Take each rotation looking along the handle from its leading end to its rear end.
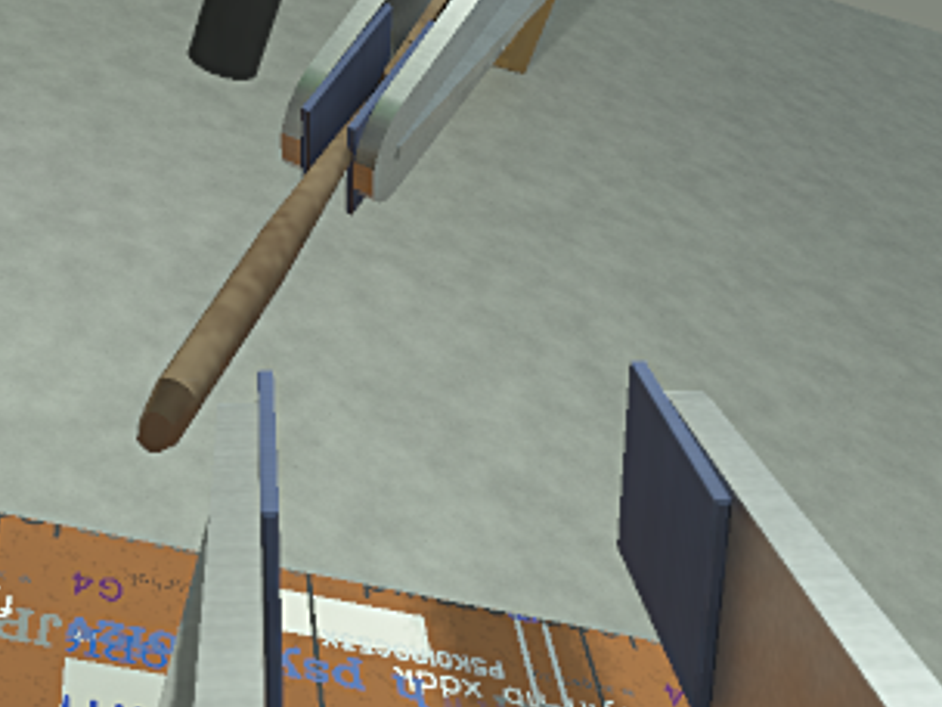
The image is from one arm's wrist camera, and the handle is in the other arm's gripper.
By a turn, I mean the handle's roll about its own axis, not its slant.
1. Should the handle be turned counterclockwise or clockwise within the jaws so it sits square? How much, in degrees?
16.4° counterclockwise
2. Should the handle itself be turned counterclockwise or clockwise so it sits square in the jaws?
counterclockwise
